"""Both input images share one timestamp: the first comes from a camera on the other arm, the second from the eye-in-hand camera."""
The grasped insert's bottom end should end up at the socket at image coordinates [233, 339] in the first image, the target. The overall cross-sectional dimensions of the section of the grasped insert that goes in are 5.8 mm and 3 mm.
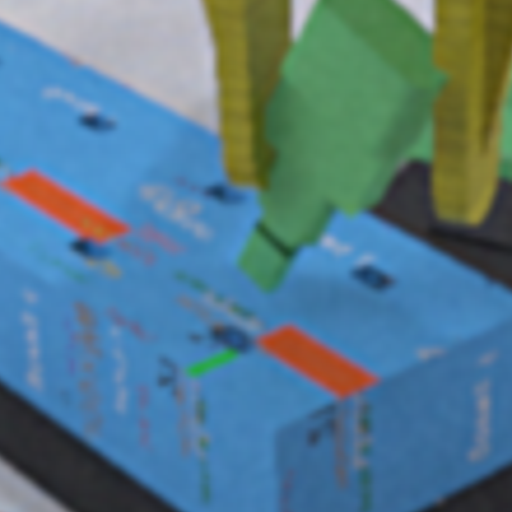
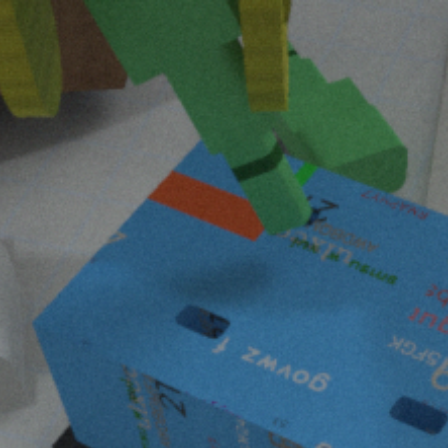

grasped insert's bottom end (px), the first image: [258, 274]
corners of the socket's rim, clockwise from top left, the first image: [205, 334], [229, 323], [263, 344], [238, 355]
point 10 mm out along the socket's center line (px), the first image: [230, 263]
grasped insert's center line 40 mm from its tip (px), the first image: [382, 43]
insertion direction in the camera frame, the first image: [0.00, 0.80, 0.60]
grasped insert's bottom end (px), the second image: [290, 223]
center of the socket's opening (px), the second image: [294, 211]
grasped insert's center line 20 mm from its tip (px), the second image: [195, 47]
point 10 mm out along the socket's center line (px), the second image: [290, 133]
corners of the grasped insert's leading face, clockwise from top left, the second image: [275, 221], [314, 208], [306, 225], [266, 237]
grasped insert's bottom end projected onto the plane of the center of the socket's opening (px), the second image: [292, 255]
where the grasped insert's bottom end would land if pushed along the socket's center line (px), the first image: [259, 306]
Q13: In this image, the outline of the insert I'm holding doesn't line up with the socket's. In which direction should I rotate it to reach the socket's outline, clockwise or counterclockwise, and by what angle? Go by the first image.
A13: Clockwise, 11°.
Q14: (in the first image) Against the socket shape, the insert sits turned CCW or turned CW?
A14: CCW
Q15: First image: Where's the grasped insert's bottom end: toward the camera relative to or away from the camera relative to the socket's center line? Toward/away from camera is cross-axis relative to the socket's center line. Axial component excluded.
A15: away
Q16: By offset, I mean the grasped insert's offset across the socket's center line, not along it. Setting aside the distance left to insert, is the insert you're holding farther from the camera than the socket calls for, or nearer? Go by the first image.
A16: Farther
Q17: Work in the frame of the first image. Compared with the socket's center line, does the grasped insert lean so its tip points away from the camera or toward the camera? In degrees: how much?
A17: away, 21°
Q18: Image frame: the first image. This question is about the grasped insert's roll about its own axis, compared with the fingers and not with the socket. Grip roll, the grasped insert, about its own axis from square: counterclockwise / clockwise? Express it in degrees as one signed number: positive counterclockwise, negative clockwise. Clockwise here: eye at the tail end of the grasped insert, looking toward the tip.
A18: -21
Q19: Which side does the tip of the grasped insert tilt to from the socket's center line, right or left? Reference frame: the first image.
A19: left
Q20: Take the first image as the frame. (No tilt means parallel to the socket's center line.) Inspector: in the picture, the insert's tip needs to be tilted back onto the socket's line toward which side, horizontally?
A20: Right
